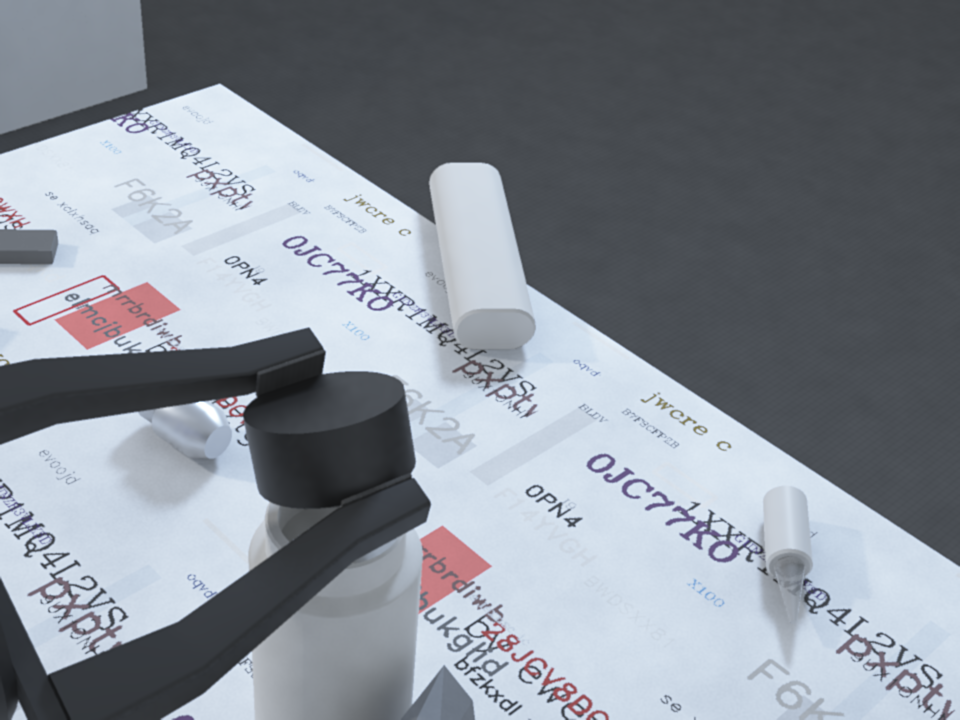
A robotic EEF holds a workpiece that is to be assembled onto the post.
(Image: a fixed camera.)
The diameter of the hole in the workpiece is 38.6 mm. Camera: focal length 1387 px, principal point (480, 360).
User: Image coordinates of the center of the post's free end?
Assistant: (336, 515)
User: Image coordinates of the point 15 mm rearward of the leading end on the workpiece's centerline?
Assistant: (327, 420)
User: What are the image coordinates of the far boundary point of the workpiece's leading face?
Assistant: (342, 442)
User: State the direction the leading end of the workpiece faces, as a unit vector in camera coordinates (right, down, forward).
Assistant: [0.13, 0.93, 0.33]
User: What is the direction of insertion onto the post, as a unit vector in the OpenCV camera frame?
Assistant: [-0.07, 0.78, 0.62]
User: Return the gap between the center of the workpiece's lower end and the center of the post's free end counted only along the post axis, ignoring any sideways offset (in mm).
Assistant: 15.2 mm
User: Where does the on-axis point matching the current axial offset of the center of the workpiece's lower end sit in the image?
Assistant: (337, 473)
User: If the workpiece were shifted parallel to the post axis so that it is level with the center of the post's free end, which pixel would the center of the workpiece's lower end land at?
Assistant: (336, 515)
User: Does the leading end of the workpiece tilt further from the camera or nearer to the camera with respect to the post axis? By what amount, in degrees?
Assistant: nearer, 19.4°
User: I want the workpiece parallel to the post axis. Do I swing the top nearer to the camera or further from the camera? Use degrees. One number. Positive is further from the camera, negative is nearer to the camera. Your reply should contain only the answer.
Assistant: -19.4
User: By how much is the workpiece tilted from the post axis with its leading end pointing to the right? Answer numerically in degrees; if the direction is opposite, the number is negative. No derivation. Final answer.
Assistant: 10.2
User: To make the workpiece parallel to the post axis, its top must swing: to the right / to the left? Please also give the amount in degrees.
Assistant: right, 10.2°
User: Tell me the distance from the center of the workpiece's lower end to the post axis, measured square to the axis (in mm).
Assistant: 0.0 mm
